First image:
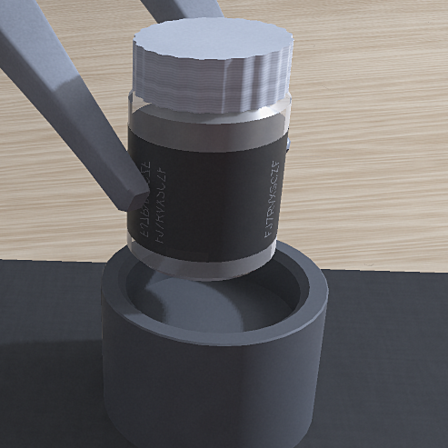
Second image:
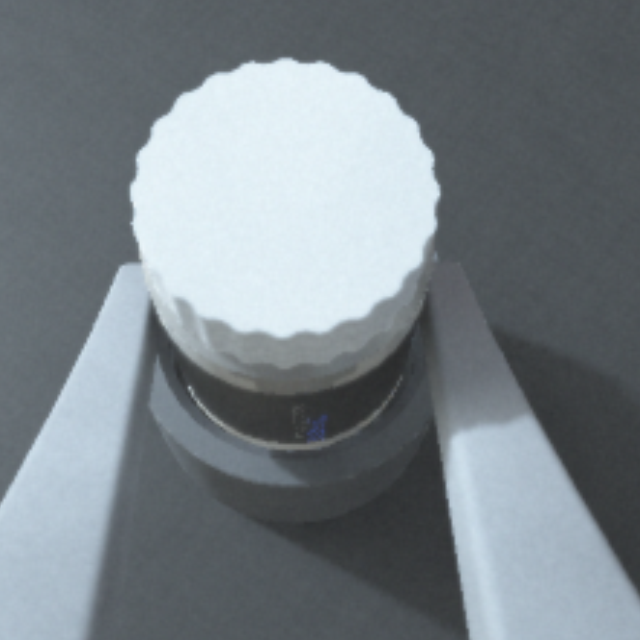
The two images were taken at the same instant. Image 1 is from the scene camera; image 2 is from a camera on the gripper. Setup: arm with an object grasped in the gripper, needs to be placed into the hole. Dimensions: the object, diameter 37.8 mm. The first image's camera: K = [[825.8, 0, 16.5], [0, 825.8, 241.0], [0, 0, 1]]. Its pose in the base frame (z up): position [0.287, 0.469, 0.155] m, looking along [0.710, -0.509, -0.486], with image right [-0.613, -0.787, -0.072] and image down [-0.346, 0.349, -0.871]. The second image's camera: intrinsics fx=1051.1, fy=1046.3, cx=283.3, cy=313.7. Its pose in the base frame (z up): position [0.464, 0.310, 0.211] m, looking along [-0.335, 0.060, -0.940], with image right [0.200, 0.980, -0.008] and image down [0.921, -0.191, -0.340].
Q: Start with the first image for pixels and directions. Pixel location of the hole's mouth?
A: (211, 278)

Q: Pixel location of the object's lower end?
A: (199, 247)

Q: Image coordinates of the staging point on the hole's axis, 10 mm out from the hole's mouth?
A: (213, 245)

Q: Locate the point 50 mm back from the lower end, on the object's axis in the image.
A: (210, 59)

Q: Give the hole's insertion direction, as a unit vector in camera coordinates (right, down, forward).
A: [0.07, 0.87, 0.49]

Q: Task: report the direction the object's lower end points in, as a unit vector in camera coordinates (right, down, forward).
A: [0.06, 0.88, 0.48]

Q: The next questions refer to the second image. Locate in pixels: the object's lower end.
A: (293, 341)

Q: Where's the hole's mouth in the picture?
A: (294, 322)

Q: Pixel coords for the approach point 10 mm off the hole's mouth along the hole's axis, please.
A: (294, 302)

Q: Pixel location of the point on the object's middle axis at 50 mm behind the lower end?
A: (285, 210)

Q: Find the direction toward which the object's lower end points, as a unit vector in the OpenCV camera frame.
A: [0.03, 0.34, 0.94]

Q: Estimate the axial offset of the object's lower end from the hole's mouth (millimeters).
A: 6.6 mm

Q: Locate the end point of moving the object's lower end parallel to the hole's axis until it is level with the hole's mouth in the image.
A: (293, 353)

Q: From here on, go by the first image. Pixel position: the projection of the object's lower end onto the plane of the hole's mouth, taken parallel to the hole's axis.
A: (198, 269)

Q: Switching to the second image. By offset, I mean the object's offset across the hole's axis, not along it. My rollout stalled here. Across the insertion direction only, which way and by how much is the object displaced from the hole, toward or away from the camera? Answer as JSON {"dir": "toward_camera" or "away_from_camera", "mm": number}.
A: {"dir": "toward_camera", "mm": 5.6}

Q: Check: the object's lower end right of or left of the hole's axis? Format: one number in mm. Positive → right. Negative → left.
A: -0.2

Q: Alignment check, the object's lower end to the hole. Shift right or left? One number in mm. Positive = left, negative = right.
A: -0.2

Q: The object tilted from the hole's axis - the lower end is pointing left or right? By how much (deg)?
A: right, 1 degree

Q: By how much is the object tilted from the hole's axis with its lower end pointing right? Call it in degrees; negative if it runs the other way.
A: +1

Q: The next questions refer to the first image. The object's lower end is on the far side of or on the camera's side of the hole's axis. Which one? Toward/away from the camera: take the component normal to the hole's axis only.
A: far side

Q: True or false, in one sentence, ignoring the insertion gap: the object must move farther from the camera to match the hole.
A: False, it must not move farther from the camera.
